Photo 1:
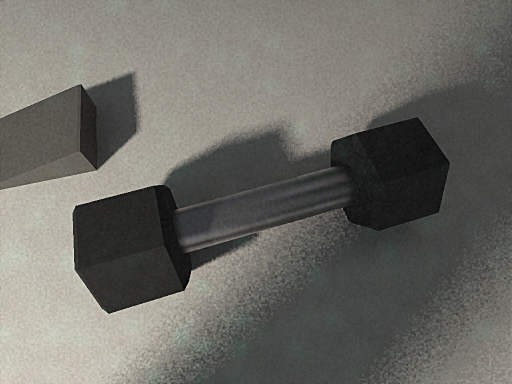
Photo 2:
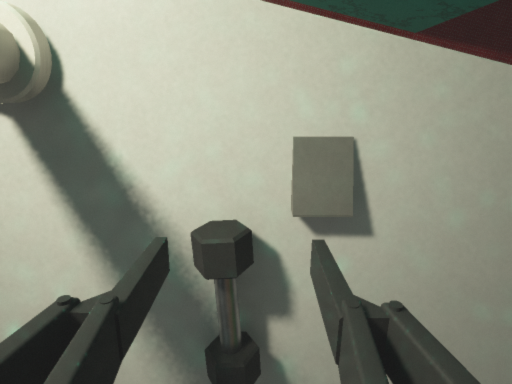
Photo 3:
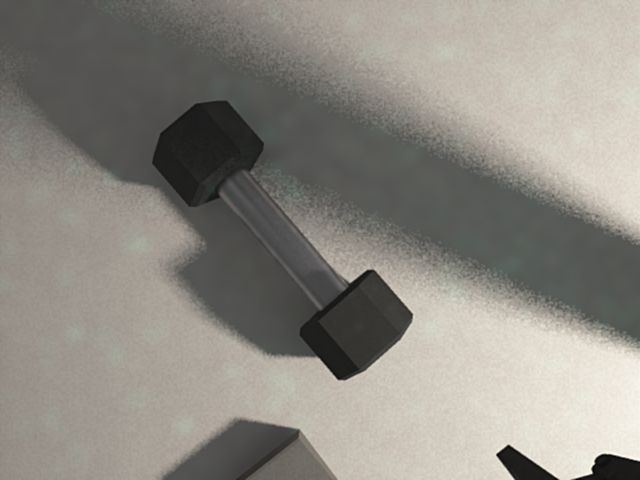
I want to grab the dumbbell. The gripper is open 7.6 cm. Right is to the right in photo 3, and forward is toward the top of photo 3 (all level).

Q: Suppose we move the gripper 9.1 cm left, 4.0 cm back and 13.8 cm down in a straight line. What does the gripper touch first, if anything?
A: Nothing
